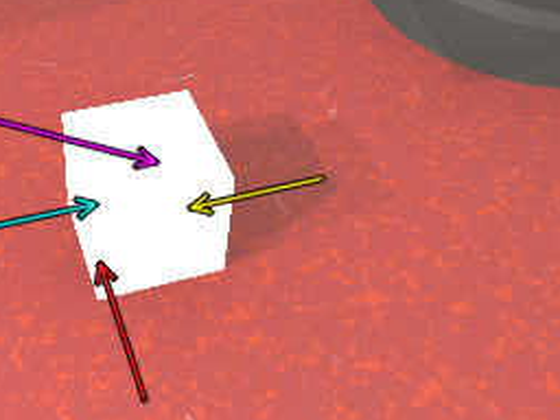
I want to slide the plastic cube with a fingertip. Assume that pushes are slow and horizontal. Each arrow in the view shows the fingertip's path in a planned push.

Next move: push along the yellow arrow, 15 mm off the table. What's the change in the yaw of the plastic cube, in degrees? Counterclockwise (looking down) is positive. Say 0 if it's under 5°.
-33
